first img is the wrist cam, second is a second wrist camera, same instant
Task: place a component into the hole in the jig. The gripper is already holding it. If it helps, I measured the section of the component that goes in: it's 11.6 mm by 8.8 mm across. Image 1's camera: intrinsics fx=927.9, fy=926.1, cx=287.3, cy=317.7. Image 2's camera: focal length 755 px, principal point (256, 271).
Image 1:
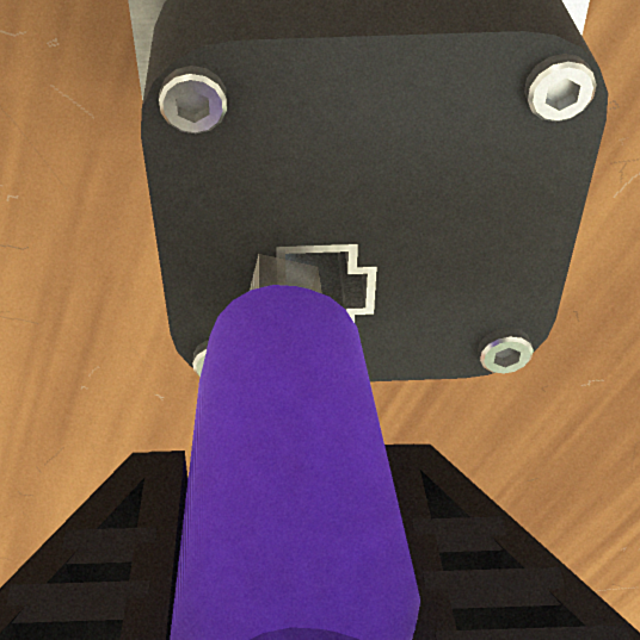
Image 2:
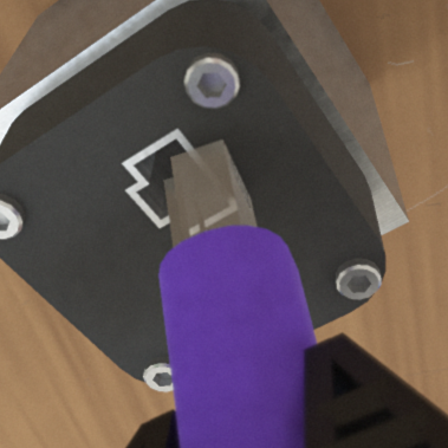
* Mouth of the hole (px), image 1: (316, 292)
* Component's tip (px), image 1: (275, 306)
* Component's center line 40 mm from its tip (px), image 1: (286, 533)
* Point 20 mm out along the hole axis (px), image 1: (328, 430)
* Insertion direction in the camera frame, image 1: [-0.03, -0.69, 0.72]
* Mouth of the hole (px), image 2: (182, 185)
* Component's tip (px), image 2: (212, 177)
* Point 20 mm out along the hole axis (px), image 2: (169, 283)
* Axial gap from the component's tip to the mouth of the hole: 2.1 mm
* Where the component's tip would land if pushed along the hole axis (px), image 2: (212, 168)
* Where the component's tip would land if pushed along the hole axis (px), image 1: (275, 293)
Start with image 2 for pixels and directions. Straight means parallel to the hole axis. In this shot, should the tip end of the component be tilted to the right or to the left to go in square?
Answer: It should be tilted to the right.
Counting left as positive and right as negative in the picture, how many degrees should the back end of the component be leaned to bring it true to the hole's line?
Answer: 12°
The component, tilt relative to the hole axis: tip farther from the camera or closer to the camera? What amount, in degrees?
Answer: Closer, 15°
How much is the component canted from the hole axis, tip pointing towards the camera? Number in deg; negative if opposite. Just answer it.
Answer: 15
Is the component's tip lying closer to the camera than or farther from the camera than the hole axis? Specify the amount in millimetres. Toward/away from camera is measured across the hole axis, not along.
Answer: Closer, 3.1 mm
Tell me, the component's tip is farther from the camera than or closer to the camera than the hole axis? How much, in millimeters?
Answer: Closer, 3.1 mm
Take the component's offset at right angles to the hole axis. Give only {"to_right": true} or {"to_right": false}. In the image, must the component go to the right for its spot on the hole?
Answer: {"to_right": false}
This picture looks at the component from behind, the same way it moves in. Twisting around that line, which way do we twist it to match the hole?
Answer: Counterclockwise.
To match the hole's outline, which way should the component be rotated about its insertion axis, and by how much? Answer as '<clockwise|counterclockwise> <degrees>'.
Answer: counterclockwise 16
